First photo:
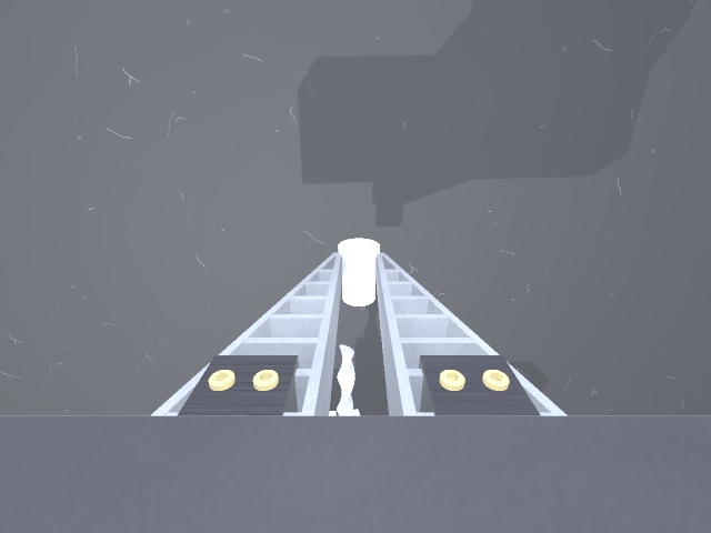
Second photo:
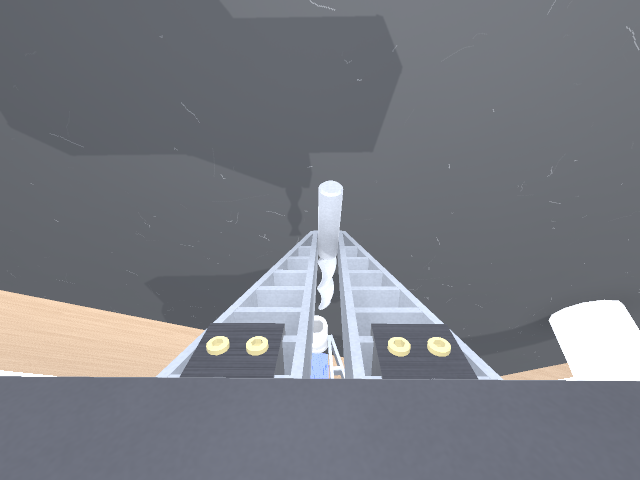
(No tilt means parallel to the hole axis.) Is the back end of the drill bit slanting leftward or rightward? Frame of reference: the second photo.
It slants rightward.

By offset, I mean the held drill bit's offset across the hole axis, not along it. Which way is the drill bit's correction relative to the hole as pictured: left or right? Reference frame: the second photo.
Left
